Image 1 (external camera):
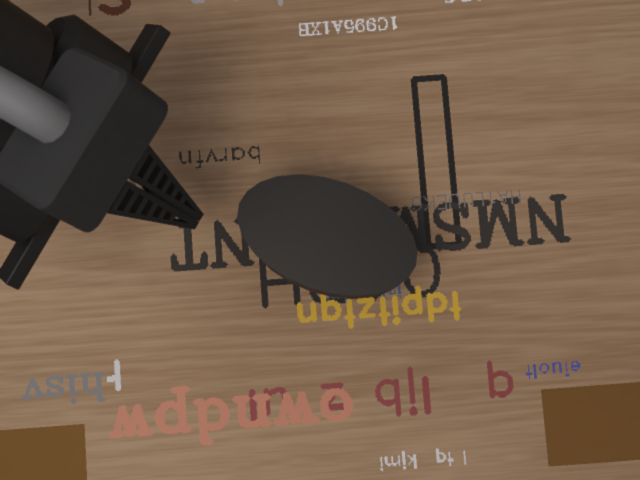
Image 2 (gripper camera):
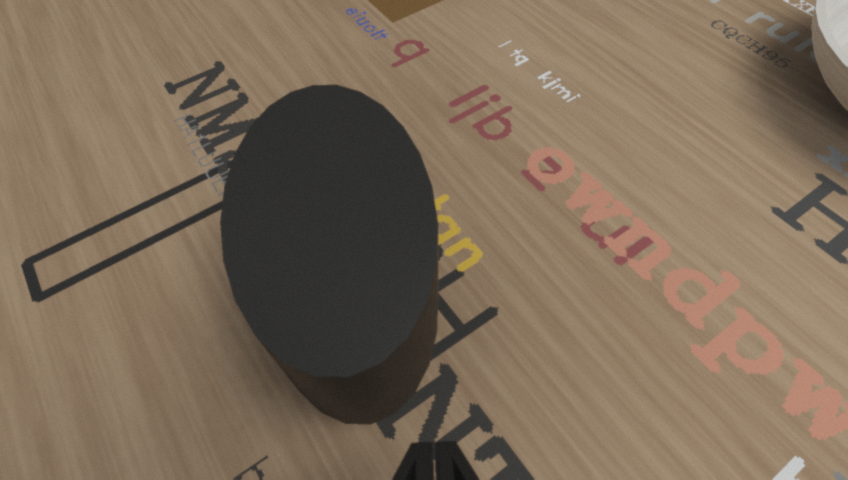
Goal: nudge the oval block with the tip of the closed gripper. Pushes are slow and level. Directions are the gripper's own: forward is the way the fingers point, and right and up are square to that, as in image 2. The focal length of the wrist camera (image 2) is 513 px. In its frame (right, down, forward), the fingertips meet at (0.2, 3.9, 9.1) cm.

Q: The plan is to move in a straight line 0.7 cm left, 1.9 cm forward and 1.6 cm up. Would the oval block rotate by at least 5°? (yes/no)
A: no
